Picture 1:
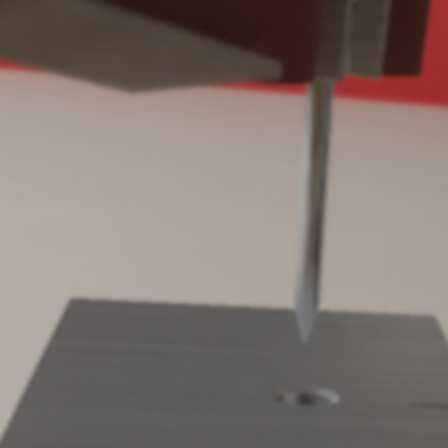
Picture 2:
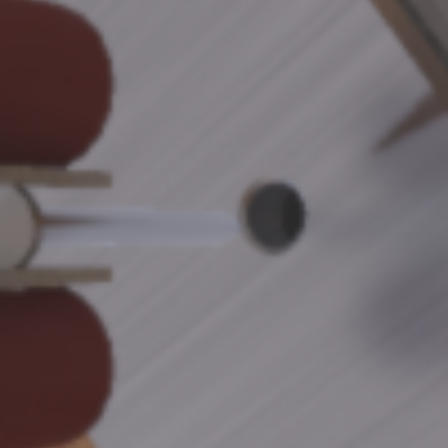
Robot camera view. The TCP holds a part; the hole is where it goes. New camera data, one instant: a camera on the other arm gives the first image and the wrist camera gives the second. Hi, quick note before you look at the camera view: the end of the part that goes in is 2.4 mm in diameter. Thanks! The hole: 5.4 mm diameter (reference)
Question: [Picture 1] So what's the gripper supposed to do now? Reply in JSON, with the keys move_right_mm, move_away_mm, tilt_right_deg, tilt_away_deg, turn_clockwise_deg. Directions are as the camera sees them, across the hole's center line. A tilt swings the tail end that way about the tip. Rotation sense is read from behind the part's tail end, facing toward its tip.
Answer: {"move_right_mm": 0.3, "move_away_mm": 0.9, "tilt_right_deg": 0, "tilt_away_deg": 0, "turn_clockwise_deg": 0}
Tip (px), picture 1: (304, 341)
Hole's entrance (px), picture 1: (304, 395)
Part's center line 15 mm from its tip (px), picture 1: (314, 178)
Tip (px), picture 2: (242, 226)
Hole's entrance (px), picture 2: (272, 215)
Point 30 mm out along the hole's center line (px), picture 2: (50, 212)
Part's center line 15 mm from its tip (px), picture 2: (136, 227)
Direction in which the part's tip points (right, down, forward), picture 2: [0.54, -0.05, 0.84]
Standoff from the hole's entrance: 5.4 mm
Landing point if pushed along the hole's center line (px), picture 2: (275, 226)
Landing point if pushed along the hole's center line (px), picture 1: (301, 398)
